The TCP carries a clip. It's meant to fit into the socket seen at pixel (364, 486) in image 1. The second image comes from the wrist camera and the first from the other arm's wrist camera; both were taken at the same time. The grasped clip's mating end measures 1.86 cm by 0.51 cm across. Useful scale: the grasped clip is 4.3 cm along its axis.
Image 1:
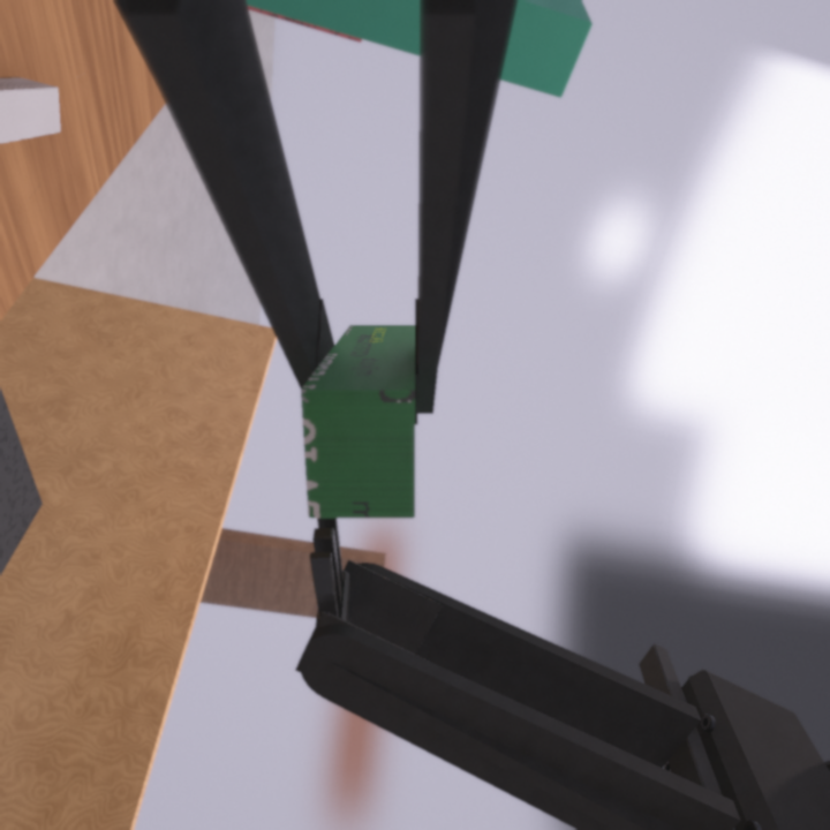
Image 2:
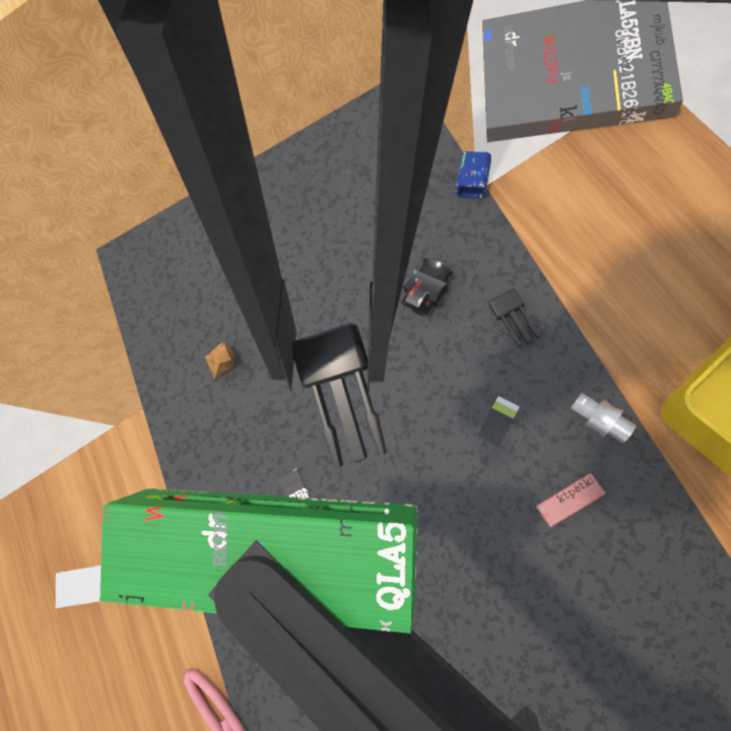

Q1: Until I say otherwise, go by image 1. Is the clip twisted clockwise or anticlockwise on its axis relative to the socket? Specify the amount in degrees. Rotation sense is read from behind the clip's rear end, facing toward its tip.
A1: clockwise, 2°
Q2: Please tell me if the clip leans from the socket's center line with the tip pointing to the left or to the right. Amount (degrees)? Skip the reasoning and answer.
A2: left, 2°
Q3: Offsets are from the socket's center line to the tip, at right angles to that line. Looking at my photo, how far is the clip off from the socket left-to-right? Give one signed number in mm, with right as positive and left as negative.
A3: -10.6 mm
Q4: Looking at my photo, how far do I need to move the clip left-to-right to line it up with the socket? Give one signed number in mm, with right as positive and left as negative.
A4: +10.6 mm
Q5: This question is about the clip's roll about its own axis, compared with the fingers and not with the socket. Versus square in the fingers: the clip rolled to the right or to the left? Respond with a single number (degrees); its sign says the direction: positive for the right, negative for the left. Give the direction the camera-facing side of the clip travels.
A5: 11
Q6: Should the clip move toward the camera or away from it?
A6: toward
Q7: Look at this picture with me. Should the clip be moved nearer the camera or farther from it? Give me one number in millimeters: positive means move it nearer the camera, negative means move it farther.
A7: +2.1 mm
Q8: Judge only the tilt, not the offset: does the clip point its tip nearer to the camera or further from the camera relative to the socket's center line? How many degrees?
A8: nearer, 18°
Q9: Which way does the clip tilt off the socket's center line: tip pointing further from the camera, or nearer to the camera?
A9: nearer
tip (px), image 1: [323, 532]
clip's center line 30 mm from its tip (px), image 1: [333, 606]
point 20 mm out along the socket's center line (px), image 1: [366, 558]
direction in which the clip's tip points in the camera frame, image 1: [0.00, -0.82, -0.58]
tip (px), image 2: [361, 460]
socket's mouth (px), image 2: [356, 509]
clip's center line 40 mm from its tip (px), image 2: [325, 341]
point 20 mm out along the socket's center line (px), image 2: [358, 442]
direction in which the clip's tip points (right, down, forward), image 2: [0.29, 0.95, -0.07]
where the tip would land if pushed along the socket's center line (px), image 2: [360, 500]
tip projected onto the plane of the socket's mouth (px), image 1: [320, 485]
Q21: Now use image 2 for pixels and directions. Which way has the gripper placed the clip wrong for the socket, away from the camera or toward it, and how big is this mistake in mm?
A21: Away from the camera, 10.8 mm.
